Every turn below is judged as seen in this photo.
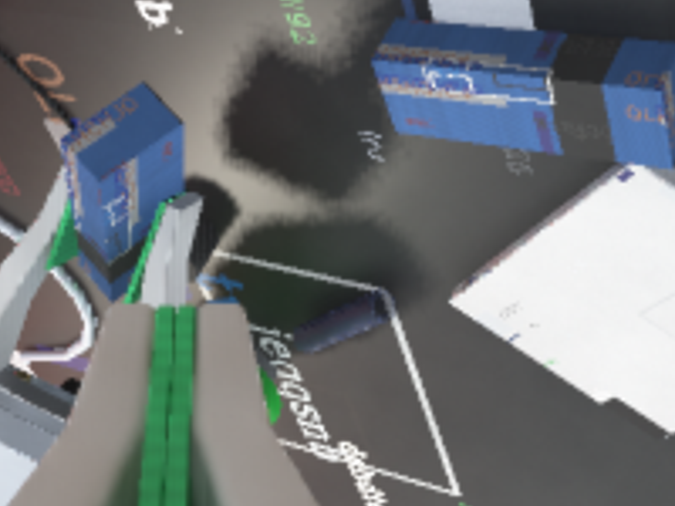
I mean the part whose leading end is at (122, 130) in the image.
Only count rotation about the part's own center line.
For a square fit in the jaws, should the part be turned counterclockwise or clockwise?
Counterclockwise
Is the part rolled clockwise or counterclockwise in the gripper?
Clockwise
